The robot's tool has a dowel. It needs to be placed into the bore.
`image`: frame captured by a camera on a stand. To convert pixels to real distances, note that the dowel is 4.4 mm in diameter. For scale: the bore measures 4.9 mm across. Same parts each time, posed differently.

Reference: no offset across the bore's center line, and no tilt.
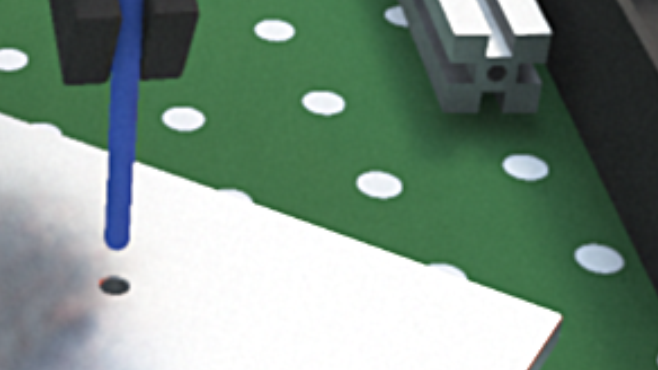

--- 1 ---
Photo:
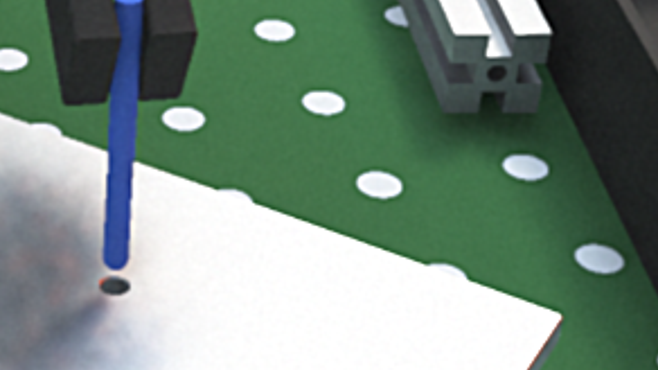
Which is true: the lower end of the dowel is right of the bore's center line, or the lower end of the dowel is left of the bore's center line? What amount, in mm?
0.1 mm left
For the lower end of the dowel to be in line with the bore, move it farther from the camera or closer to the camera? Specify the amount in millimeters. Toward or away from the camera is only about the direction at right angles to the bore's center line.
0.0 mm
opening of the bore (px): (114, 285)
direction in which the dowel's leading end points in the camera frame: [0.03, 0.86, 0.51]

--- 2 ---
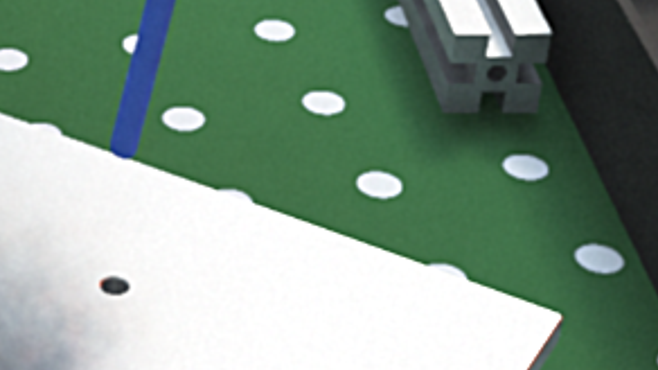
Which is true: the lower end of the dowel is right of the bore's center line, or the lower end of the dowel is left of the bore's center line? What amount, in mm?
0.1 mm left
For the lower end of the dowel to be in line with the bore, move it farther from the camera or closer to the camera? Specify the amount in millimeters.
0.2 mm farther
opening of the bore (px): (114, 285)
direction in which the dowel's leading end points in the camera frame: [-0.15, 0.86, 0.50]

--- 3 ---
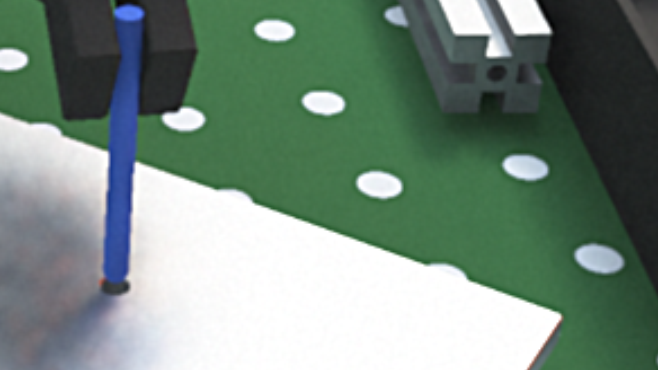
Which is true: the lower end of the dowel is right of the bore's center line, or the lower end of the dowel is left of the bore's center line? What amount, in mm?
0.1 mm right
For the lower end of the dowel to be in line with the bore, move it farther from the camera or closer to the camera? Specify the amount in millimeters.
0.1 mm farther
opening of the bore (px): (114, 285)
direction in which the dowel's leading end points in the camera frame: [0.03, 0.85, 0.52]

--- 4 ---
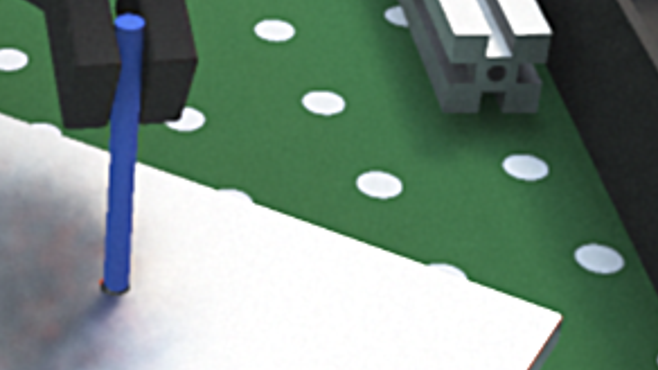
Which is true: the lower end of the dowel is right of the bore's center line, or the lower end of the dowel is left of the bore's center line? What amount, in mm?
0.2 mm right
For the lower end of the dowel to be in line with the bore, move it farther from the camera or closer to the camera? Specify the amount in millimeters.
1.1 mm farther
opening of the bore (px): (114, 285)
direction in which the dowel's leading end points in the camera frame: [0.03, 0.85, 0.52]

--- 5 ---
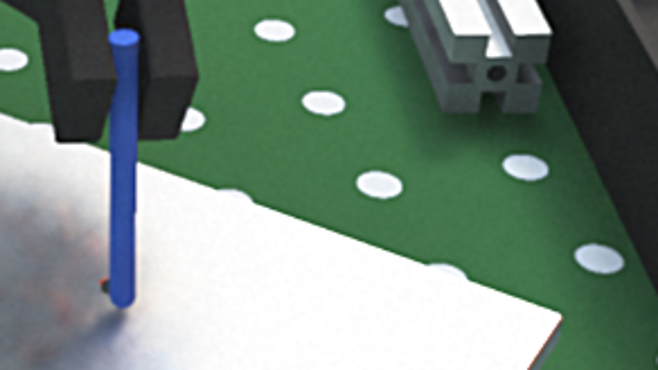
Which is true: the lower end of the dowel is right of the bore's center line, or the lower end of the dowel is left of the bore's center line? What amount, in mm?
1.5 mm right
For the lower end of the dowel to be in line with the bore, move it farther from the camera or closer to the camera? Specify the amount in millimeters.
6.0 mm farther
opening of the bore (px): (114, 285)
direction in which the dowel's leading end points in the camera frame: [0.07, 0.85, 0.52]

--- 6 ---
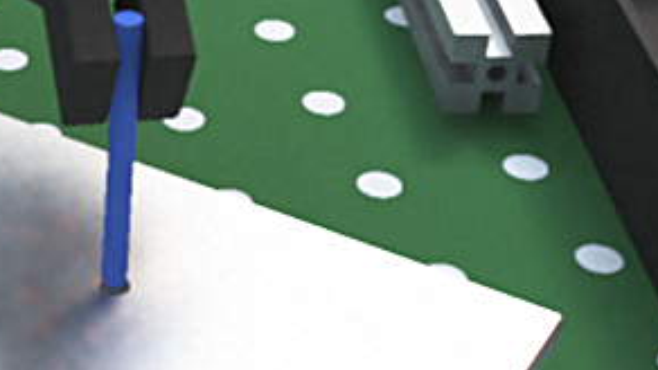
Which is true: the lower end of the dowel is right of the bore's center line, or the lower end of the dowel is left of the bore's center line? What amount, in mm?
0.2 mm left
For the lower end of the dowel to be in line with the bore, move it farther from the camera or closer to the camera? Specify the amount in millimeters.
0.2 mm farther
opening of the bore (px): (114, 285)
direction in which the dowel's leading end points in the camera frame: [0.02, 0.86, 0.52]
